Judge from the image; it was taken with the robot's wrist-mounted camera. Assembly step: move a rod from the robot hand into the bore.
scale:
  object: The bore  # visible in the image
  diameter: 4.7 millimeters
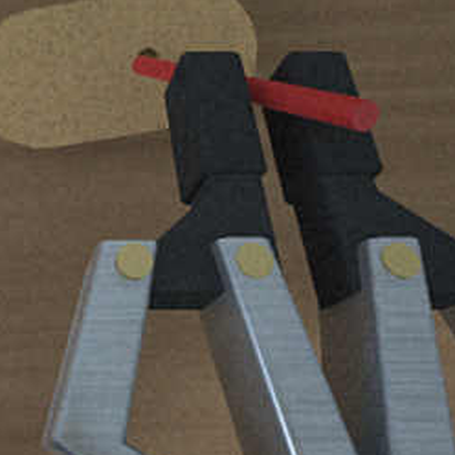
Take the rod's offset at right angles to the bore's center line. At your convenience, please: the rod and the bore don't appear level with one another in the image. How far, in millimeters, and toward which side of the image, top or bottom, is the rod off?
Toward the bottom, 0.9 mm
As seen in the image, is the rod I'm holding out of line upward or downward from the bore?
downward
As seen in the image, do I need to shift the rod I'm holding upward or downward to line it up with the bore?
upward
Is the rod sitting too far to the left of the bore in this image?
Yes
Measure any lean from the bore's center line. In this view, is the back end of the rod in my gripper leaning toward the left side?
No
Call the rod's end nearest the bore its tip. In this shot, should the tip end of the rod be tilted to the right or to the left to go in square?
It should be tilted to the right.
